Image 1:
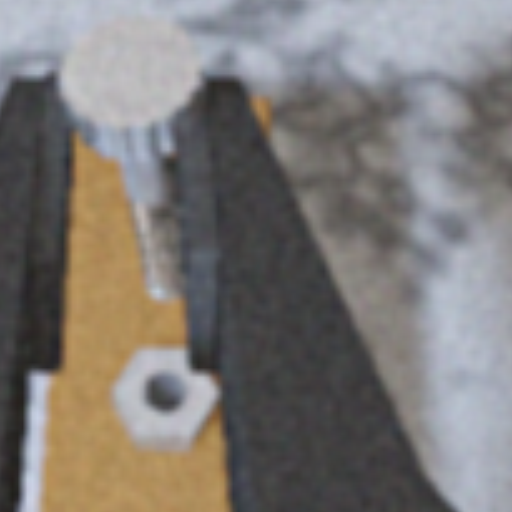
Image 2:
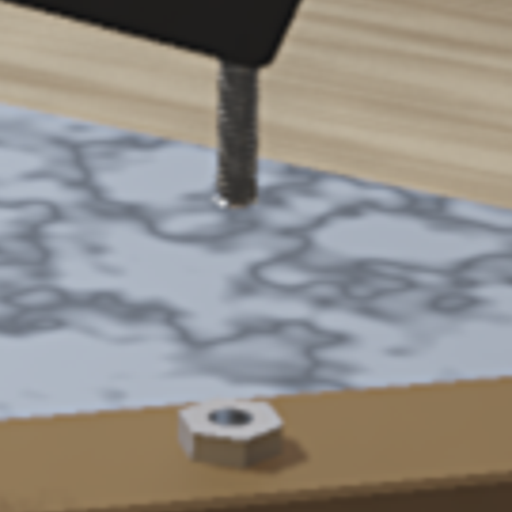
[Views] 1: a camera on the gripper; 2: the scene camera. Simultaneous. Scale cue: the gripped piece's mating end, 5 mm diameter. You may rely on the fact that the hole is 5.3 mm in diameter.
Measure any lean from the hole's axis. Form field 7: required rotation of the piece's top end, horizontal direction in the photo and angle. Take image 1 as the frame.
Right, 7°
